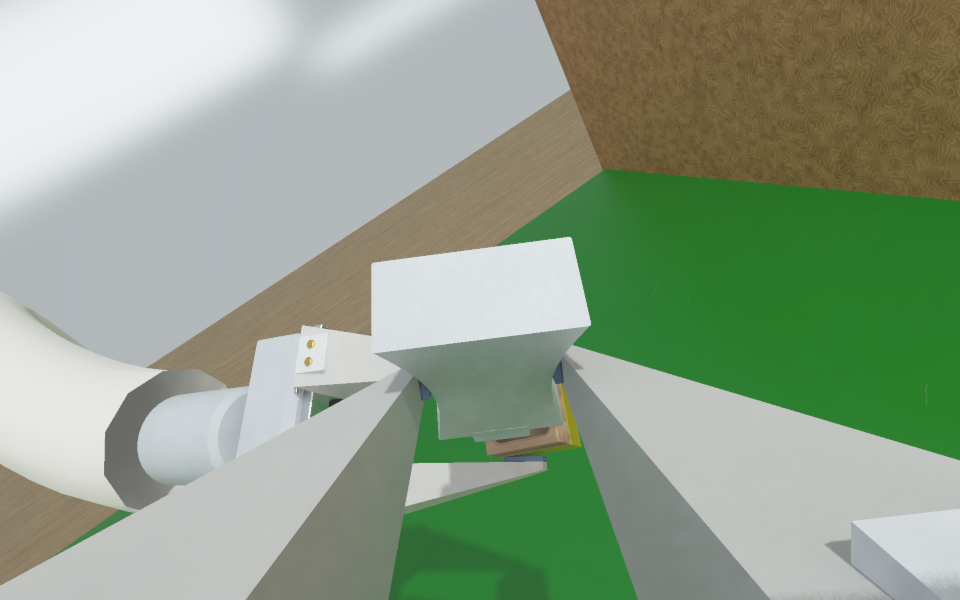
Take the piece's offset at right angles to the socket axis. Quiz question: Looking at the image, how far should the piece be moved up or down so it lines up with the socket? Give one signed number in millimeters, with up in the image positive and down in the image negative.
+3 mm
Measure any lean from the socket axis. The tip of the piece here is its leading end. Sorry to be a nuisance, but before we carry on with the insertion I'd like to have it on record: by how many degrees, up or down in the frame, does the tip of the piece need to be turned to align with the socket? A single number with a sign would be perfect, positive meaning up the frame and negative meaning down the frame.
+13°
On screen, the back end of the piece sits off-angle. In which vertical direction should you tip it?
Down
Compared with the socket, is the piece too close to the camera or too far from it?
Too close
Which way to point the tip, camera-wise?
Toward the camera.
